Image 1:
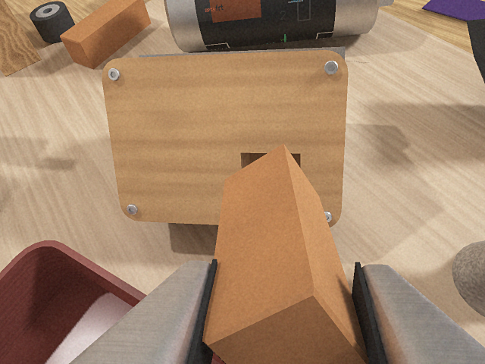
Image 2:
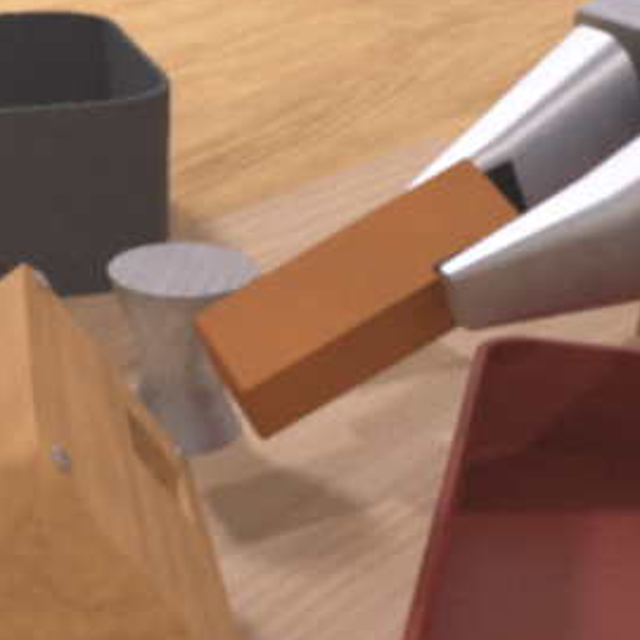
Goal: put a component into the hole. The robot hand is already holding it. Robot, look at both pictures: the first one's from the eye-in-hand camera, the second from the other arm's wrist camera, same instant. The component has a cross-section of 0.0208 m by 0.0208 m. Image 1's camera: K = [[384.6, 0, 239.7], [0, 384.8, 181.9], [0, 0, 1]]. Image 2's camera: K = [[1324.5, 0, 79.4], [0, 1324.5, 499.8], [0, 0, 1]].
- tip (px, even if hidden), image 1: [272, 186]
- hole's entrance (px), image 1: [270, 181]
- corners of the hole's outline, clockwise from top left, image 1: [240, 152], [300, 153], [299, 209], [242, 207]
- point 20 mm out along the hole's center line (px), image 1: [263, 201]
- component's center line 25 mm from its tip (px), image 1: [277, 231]
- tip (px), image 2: [227, 381]
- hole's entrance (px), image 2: [158, 463]
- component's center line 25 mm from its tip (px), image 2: [335, 317]
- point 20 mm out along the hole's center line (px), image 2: [240, 408]
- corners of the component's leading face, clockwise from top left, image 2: [194, 322], [240, 392], [259, 438], [215, 371]
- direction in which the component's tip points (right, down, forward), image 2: [-0.86, 0.51, 0.06]
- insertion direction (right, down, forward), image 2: [-0.81, 0.53, 0.25]
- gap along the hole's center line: 20.9 mm
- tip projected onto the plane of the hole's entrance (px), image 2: [142, 438]
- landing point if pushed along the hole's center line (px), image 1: [278, 167]

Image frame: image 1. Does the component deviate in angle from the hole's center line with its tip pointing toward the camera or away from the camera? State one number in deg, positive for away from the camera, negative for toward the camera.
-5

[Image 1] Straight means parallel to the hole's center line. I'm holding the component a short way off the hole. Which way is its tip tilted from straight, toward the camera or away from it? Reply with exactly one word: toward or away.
toward

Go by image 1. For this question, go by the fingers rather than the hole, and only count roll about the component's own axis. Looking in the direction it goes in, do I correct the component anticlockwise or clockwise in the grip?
clockwise

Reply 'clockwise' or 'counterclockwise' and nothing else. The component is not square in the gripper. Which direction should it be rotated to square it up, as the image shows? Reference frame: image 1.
clockwise

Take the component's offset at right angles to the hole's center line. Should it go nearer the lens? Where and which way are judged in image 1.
No

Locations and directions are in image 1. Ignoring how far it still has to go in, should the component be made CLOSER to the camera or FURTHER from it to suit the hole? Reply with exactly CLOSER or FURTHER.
FURTHER

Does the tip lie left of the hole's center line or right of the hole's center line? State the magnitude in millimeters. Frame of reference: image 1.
1.1 mm right

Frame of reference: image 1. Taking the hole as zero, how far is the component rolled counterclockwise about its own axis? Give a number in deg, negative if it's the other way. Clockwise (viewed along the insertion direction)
31

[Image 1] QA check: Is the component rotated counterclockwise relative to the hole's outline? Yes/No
Yes

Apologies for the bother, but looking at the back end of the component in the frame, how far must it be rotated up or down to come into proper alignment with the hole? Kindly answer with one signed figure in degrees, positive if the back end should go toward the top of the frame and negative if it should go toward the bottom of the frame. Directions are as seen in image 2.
+3°

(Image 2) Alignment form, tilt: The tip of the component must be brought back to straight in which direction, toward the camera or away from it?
The tip must be brought back 11° away from the camera.
